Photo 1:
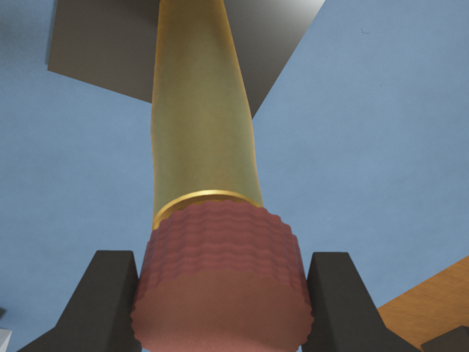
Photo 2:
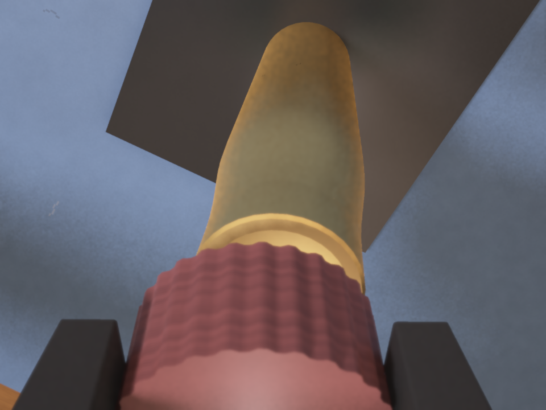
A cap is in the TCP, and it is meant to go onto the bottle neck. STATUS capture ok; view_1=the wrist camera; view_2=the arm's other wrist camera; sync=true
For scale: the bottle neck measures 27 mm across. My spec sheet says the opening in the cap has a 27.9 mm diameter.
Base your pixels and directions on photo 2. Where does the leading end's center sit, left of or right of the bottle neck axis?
left

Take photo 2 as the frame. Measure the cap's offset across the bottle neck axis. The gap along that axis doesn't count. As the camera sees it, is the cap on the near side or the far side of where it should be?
the far side

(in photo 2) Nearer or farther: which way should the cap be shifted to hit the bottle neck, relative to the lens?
Nearer

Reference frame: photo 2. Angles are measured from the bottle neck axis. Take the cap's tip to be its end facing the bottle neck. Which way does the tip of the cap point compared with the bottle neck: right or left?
Left

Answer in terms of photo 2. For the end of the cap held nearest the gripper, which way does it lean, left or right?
right

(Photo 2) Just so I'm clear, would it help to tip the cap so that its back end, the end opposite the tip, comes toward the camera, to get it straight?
Yes

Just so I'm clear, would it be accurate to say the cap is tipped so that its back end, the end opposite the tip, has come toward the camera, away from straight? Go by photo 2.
No
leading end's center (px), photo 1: [223, 257]
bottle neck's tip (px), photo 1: [210, 231]
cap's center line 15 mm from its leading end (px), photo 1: [222, 320]
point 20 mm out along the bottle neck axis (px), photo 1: [217, 313]
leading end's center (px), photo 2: [255, 330]
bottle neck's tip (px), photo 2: [276, 292]
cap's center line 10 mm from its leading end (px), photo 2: [255, 391]
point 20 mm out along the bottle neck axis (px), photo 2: [263, 392]
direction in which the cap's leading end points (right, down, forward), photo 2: [-0.01, -0.60, 0.80]
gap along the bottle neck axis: 8.1 mm
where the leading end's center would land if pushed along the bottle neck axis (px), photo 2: [261, 295]
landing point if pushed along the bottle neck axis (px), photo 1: [220, 228]

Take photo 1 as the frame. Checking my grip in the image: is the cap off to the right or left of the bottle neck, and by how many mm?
Right, 2.3 mm
